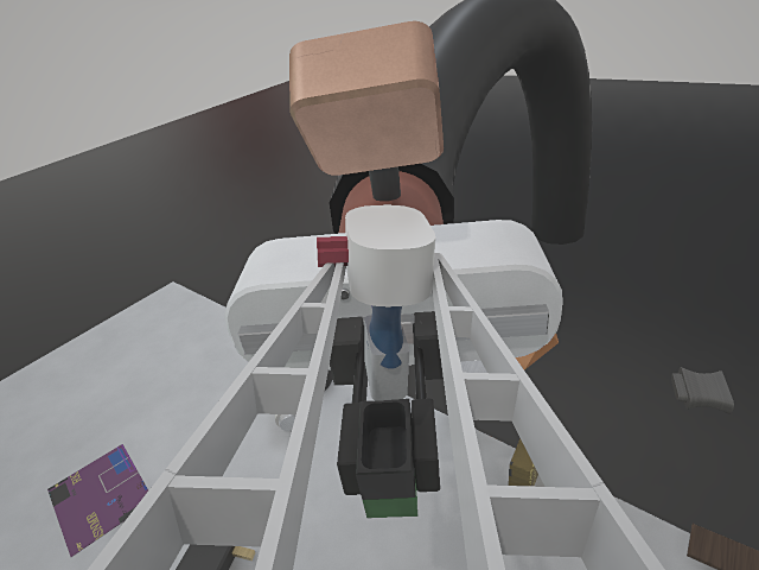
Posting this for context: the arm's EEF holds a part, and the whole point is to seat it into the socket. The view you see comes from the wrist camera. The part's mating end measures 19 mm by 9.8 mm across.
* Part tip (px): (384, 378)
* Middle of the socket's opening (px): (384, 433)
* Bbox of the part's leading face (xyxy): [365, 358, 407, 401]
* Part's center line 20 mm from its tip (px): (386, 317)
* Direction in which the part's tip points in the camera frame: [-0.01, 0.88, 0.47]
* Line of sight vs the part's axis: 51 degrees

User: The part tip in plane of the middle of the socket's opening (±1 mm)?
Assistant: No
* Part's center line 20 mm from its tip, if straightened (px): (376, 326)
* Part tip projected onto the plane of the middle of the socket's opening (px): (389, 407)

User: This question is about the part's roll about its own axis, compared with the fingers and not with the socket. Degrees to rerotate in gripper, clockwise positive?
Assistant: +9°

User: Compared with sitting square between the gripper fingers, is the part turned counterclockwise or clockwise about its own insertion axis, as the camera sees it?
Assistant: Counterclockwise

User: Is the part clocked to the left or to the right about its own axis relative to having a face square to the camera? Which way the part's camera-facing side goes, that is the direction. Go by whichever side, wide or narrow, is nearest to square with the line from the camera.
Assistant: Right

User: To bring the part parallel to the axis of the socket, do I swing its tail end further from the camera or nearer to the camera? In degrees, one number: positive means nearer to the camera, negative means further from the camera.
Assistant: 10

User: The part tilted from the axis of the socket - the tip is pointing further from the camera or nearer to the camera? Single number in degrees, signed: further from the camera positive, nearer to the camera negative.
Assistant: -10

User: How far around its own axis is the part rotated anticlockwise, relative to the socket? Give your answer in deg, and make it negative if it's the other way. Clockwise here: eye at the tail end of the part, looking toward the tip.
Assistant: 9

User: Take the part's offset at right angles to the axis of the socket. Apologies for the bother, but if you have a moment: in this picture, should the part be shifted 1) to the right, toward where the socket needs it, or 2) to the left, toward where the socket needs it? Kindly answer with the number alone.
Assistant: 2

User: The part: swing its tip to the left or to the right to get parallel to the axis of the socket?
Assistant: Right

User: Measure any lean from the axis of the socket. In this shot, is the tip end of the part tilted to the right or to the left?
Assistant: It's tilted to the left.

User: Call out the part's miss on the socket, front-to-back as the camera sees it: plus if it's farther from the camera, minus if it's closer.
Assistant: +9 mm
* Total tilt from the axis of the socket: 13 degrees
